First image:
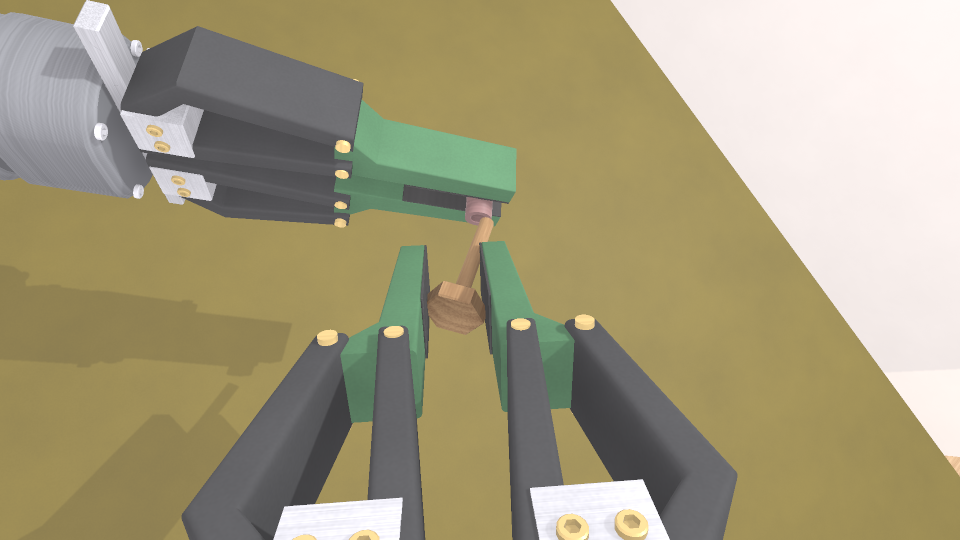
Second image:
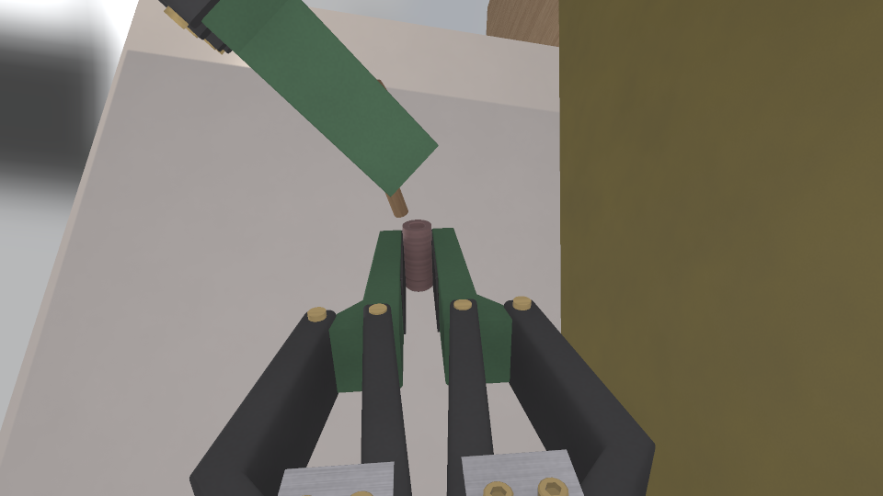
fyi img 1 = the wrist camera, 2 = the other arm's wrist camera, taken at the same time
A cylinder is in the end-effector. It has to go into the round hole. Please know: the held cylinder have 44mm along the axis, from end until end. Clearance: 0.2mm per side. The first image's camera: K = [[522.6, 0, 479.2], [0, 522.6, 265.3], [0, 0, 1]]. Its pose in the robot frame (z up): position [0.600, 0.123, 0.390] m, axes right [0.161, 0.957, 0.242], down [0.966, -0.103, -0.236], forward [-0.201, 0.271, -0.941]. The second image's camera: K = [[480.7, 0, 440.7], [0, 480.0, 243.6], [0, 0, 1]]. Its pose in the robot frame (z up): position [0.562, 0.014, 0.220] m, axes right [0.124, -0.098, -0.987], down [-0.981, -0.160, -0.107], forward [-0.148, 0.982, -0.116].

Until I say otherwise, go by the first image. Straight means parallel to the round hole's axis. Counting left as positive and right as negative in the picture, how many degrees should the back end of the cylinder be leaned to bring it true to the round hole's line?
-11°
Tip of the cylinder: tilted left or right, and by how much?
Right by 11°
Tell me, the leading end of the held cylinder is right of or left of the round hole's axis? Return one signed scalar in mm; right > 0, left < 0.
3.3
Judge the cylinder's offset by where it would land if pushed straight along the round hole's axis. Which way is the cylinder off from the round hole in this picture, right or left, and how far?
Right, 3.3 mm
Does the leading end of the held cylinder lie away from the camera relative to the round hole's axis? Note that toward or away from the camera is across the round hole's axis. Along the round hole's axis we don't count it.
no
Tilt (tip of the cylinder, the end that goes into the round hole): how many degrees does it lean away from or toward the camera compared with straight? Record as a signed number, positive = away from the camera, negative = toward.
18°
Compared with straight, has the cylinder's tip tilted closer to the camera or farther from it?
Farther from the camera.
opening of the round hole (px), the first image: (478, 218)
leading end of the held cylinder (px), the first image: (486, 222)
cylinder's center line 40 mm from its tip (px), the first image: (455, 306)
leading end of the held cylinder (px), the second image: (401, 212)
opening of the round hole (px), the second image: (416, 225)
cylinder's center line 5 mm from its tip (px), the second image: (396, 201)
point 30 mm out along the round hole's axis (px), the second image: (413, 137)
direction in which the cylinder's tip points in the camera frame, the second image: [0.24, 0.73, 0.64]
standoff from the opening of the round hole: 3.9 mm
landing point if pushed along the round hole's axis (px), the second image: (401, 223)
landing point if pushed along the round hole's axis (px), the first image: (487, 213)
